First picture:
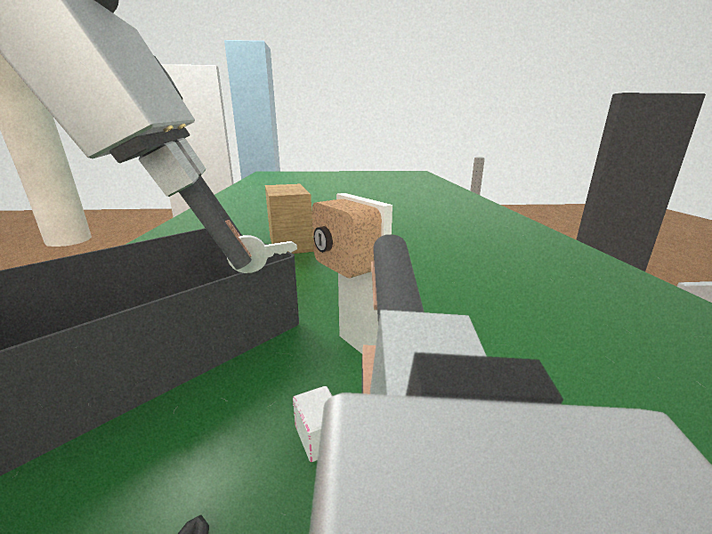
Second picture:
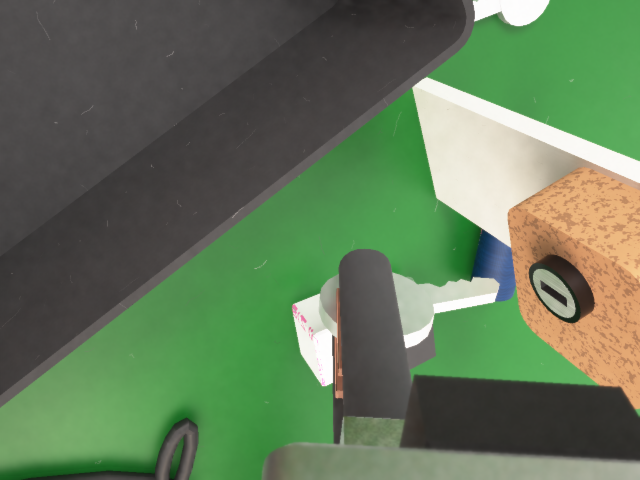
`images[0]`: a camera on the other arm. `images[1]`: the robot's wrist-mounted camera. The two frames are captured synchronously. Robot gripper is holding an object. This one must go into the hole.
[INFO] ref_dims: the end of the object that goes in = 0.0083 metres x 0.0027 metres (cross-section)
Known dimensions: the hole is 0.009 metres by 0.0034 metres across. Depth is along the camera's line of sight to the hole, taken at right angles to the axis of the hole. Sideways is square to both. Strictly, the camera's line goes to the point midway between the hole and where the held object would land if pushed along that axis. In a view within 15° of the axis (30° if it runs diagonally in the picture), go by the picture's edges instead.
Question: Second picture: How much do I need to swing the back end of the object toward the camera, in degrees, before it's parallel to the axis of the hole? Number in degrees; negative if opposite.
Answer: -15
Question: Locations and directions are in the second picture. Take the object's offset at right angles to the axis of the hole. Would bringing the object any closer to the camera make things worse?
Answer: Yes
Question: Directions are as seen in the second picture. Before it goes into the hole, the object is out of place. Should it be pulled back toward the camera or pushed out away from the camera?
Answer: Pushed out
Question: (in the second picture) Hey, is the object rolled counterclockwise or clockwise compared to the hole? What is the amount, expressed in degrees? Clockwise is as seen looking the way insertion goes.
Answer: 1 degree clockwise
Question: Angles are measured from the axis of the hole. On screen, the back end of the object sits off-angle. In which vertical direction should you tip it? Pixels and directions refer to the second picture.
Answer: Down
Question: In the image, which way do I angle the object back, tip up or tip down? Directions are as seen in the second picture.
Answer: Tip up
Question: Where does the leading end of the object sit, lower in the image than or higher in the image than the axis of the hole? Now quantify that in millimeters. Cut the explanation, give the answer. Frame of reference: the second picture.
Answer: 9.1 mm higher
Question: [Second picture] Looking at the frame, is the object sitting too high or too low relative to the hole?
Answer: Too high
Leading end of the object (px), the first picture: [296, 246]
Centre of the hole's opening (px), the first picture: [320, 239]
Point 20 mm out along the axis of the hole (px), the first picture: [293, 245]
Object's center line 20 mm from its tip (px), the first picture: [267, 251]
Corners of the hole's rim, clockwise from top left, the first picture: [318, 233], [321, 234], [321, 246], [319, 245]
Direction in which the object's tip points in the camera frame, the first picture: [0.96, -0.17, 0.21]
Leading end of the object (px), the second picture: [495, 285]
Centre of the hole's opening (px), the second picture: [553, 293]
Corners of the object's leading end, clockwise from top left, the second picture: [493, 278], [499, 284], [497, 293], [491, 287]
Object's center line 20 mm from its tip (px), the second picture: [425, 298]
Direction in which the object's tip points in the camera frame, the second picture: [0.93, -0.12, 0.34]
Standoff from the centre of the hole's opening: 13.5 mm
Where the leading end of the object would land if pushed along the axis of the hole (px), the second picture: [538, 259]
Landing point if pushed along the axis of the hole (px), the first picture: [313, 243]
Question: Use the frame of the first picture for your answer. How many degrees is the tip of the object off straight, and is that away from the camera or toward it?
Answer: 23°, toward the camera
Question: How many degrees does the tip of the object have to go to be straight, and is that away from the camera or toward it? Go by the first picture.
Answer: 23°, away from the camera
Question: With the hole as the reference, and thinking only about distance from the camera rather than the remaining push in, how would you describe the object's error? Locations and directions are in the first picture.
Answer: Further from the camera than the target
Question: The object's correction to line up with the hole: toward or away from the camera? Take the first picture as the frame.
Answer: Toward
